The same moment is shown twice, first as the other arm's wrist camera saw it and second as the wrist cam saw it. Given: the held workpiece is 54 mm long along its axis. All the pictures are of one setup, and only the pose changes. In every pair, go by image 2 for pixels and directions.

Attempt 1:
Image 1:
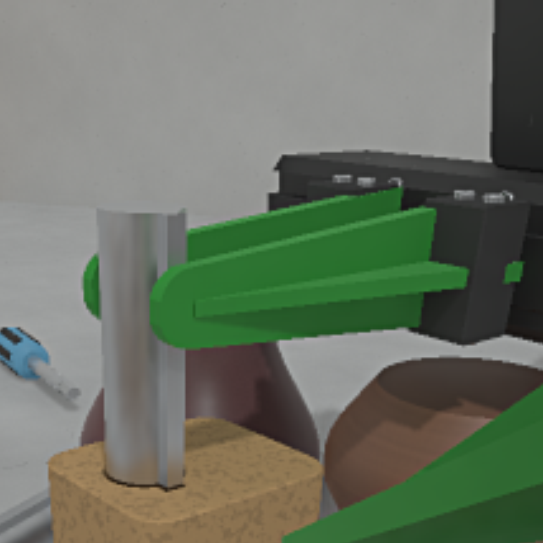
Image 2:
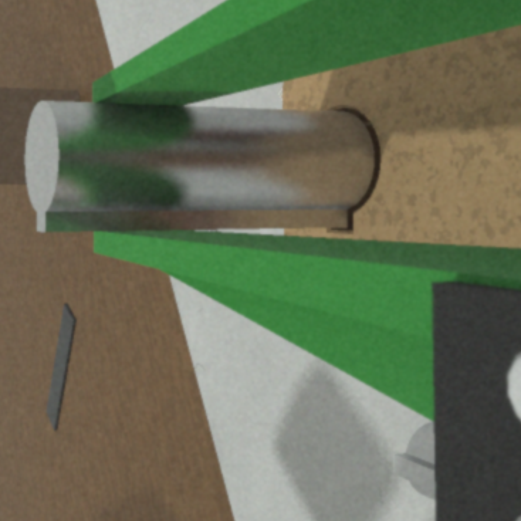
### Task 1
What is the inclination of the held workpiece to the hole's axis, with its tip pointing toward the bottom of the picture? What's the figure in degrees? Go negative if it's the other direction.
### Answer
0
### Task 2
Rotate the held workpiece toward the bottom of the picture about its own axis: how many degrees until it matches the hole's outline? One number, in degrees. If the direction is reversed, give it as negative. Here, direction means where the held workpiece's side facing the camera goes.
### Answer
0
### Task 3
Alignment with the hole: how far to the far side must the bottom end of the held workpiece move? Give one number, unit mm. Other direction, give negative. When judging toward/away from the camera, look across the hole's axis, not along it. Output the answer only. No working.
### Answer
0.0
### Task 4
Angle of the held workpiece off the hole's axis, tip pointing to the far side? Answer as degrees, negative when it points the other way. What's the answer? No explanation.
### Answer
0
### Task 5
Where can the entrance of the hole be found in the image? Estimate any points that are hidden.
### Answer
[338, 161]

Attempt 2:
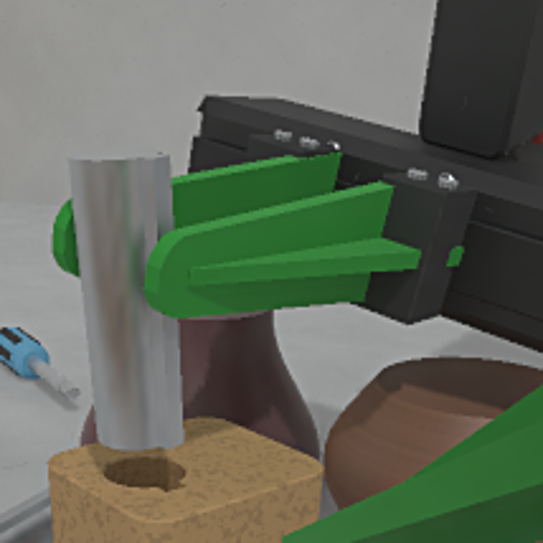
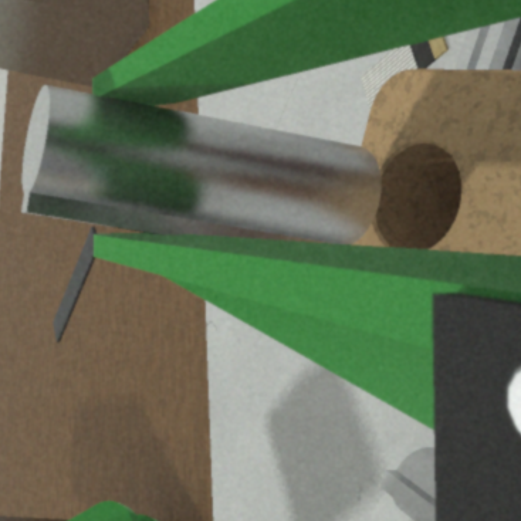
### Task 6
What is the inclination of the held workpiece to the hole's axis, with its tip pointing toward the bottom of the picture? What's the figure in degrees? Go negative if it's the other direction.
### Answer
0
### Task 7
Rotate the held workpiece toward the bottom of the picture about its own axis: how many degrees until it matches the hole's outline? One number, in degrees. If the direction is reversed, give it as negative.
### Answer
+11
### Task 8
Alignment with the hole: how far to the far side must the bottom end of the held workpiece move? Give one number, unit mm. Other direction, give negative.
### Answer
-3.4
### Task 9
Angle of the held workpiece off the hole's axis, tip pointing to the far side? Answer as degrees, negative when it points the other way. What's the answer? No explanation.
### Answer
-4
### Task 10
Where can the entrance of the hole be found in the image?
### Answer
[412, 197]

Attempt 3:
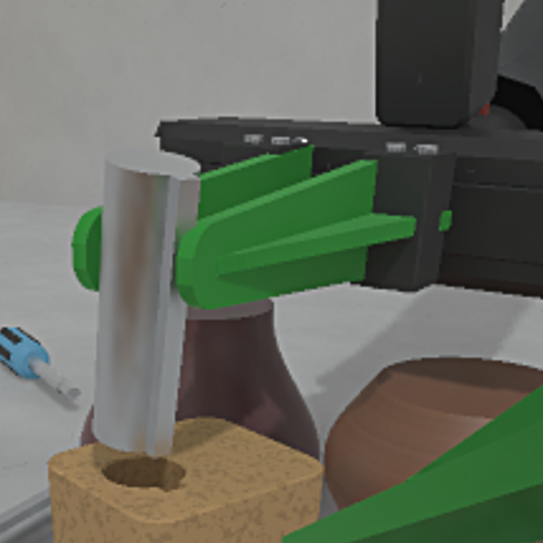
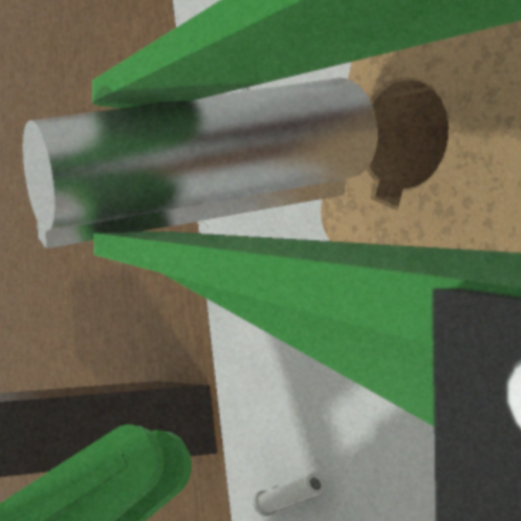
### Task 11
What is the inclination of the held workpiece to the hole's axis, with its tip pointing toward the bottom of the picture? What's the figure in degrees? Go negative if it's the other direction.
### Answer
-9
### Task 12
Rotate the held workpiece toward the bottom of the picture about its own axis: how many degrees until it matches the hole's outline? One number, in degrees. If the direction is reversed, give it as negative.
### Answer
-1
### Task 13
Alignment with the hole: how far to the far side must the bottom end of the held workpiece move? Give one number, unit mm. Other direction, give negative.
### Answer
-3.0
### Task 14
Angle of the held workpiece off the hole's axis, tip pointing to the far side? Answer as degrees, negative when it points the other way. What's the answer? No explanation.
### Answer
-2
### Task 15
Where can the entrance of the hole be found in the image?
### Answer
[400, 134]

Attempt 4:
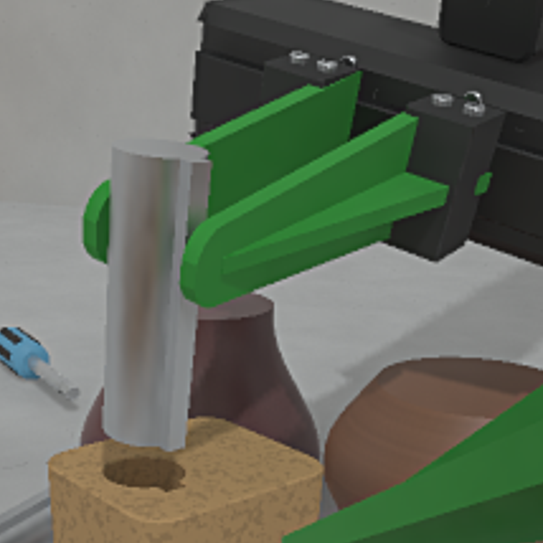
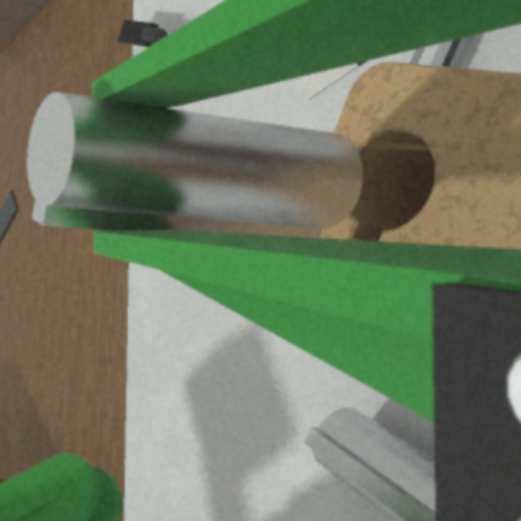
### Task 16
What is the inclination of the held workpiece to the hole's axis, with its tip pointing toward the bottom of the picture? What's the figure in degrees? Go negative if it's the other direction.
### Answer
-7
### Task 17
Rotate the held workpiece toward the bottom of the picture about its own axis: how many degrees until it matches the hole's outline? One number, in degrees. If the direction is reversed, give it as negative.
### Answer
+2
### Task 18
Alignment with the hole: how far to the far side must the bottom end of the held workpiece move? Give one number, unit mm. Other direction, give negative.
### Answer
-2.6
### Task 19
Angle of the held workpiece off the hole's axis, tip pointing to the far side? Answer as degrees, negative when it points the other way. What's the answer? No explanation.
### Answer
0
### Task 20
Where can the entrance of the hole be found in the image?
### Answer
[385, 180]

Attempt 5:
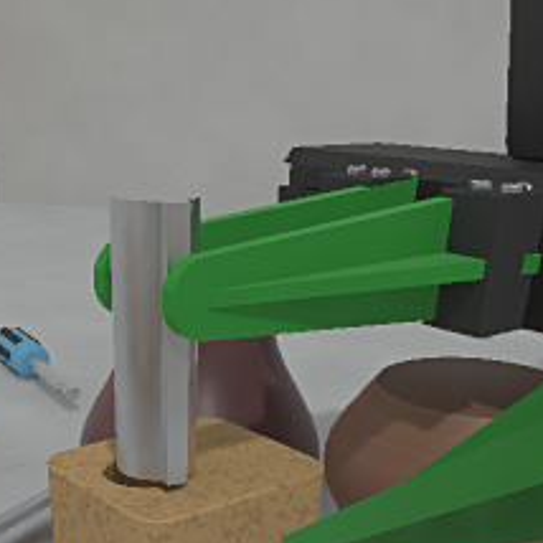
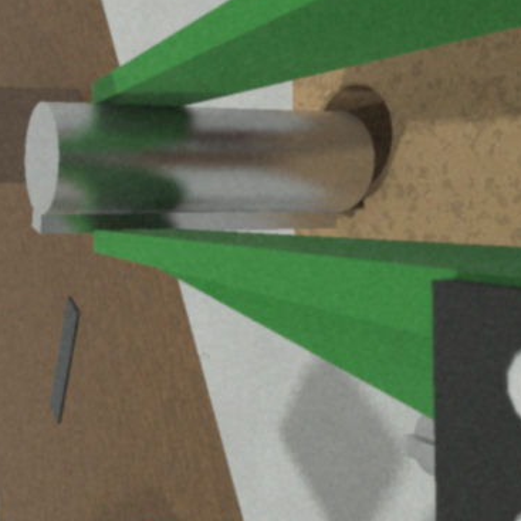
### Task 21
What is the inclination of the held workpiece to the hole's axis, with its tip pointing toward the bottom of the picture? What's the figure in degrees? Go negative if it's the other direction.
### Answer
0
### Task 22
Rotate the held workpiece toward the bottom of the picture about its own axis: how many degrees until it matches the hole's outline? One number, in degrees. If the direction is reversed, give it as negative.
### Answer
-14
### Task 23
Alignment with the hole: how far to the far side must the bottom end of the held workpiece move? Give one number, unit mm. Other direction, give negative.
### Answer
+0.5
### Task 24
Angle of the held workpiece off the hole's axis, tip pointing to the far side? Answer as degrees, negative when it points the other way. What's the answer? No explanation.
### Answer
0
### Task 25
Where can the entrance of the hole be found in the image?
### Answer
[349, 137]

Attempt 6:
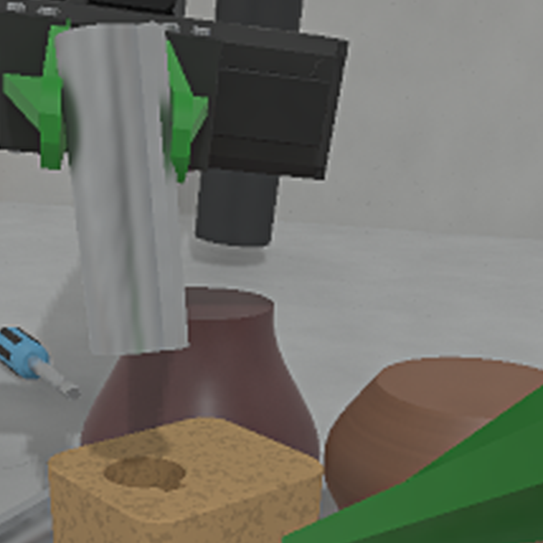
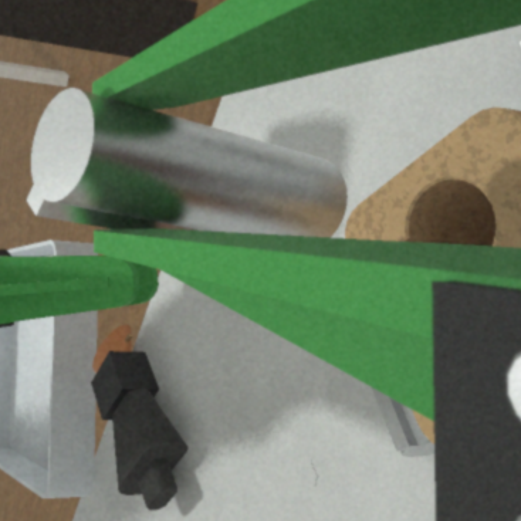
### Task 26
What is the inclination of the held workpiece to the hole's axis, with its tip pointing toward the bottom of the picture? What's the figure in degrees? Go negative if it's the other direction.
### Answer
+5
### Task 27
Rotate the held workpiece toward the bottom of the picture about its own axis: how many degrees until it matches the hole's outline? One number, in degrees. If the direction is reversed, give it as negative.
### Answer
+26
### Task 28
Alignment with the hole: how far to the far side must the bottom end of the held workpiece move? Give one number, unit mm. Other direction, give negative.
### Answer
-5.5
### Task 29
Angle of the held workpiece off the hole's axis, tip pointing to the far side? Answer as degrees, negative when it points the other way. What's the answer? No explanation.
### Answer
+9
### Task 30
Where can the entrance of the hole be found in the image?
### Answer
[447, 227]
